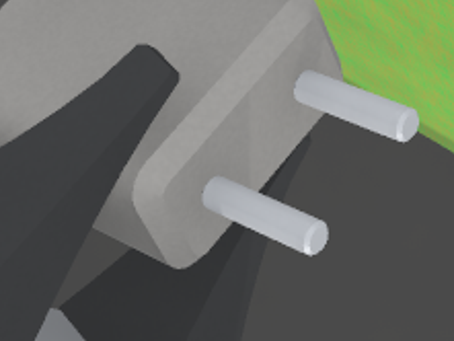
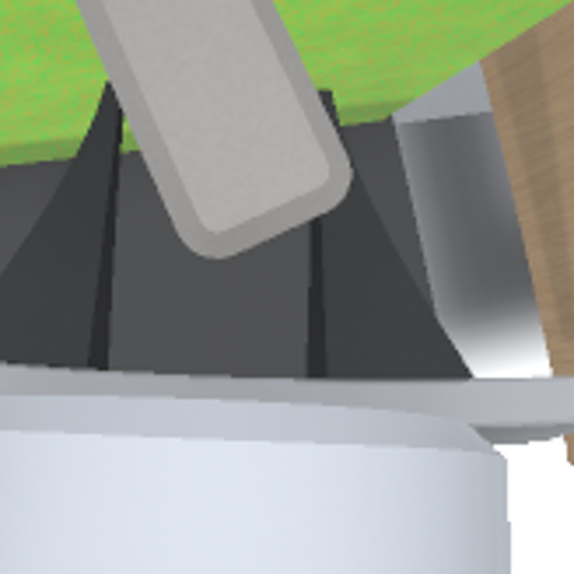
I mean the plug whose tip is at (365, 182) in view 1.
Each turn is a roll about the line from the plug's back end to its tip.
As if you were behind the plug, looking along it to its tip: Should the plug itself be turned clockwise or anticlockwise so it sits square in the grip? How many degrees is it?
27 deg clockwise
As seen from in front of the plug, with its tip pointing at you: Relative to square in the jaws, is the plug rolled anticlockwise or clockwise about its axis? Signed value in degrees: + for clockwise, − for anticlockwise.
27
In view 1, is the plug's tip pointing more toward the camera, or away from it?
toward
